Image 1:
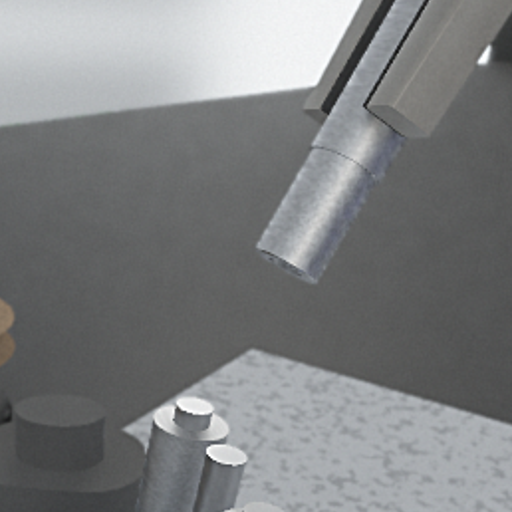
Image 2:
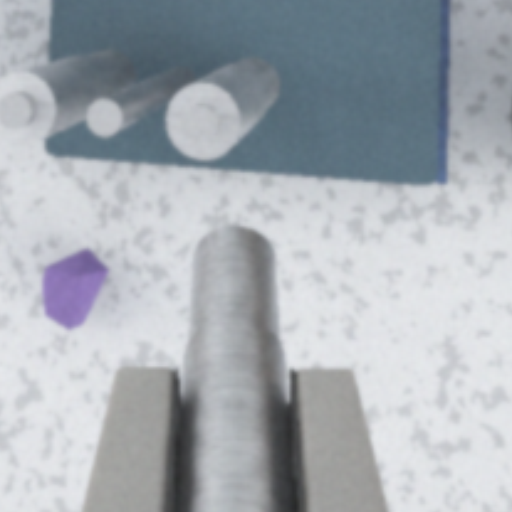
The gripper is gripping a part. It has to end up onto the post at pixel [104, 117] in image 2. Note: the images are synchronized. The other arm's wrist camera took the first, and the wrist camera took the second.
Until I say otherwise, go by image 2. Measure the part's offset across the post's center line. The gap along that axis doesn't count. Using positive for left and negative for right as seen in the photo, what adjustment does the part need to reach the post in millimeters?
+28.2 mm

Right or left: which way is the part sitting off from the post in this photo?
right

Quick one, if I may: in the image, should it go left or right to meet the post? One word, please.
left

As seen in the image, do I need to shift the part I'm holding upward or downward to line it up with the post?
upward

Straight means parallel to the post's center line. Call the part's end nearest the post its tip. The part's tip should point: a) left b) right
b

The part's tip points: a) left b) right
a

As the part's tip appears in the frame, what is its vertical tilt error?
Tip tilted up

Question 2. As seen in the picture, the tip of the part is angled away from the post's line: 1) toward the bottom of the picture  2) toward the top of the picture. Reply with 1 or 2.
2
